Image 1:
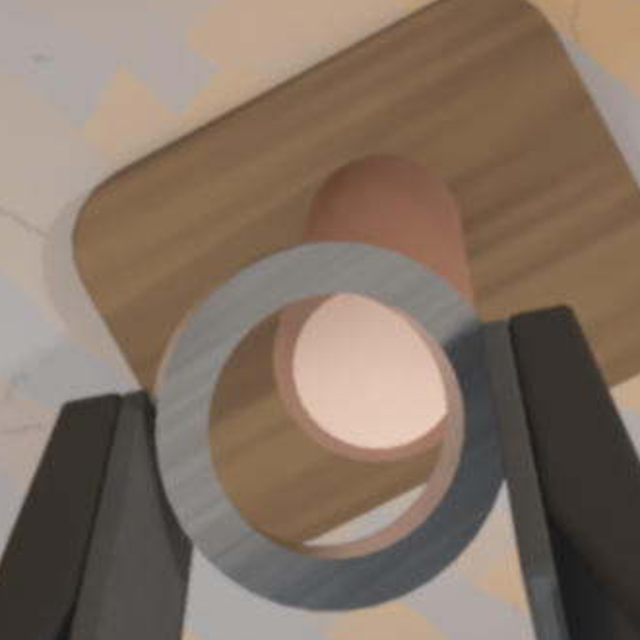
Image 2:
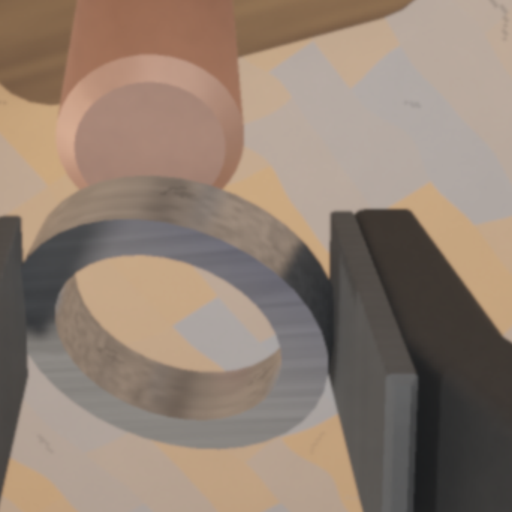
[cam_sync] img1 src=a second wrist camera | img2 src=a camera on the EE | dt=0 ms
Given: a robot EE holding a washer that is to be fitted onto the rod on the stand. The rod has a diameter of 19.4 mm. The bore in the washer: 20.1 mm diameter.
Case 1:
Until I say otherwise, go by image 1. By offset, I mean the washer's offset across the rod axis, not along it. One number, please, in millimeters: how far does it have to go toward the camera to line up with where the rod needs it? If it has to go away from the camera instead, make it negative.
-2 mm
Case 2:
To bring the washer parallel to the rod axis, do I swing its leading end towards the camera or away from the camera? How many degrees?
14 degrees towards
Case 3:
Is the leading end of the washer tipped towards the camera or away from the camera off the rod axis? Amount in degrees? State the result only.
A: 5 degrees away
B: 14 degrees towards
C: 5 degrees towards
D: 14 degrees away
D
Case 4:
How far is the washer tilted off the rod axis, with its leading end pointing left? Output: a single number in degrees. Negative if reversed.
11
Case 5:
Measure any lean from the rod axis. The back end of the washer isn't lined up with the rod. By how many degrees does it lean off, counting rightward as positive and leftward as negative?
+11°
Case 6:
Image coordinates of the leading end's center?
(325, 416)
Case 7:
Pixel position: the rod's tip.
(376, 367)
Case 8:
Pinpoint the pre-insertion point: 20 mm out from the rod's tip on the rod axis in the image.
(372, 441)
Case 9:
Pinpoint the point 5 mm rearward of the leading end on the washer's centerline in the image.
(335, 423)
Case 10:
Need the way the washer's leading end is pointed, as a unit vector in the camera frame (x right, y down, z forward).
[-0.17, 0.11, 0.98]
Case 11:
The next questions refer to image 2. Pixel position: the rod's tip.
(149, 149)
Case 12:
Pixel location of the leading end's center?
(182, 294)
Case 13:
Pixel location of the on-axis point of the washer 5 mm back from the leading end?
(168, 335)
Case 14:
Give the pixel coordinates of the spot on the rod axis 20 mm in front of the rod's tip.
(145, 265)
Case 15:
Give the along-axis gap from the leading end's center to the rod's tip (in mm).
20
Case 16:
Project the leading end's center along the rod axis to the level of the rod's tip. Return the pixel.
(182, 173)
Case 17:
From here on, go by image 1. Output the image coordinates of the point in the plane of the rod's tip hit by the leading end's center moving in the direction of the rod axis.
(335, 343)
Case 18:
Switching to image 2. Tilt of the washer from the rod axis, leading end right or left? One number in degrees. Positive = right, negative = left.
14
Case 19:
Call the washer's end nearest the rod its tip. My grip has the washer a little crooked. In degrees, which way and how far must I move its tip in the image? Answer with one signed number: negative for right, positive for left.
14°
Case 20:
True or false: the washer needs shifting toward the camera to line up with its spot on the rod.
True
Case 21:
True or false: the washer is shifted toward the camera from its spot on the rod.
False
